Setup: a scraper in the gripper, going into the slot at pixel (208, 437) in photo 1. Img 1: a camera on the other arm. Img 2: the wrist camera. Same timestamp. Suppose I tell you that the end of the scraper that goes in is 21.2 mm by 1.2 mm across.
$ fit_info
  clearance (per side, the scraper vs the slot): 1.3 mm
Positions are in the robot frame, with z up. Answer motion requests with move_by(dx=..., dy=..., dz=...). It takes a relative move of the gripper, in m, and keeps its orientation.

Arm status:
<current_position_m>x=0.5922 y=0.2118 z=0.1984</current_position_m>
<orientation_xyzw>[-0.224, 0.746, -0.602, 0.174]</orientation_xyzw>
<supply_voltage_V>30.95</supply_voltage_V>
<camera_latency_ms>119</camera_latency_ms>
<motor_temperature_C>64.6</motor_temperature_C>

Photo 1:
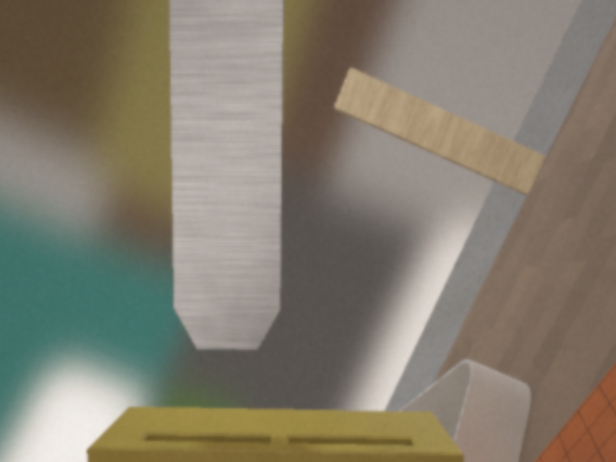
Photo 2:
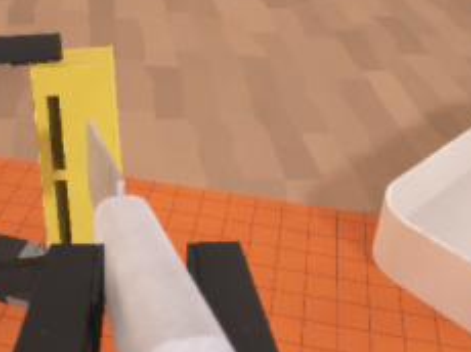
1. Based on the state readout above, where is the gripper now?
x=0.5922 y=0.2118 z=0.1984

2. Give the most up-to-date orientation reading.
[-0.224, 0.746, -0.602, 0.174]

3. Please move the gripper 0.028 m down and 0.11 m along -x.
move_by(dx=-0.1100, dy=0.0000, dz=-0.0280)
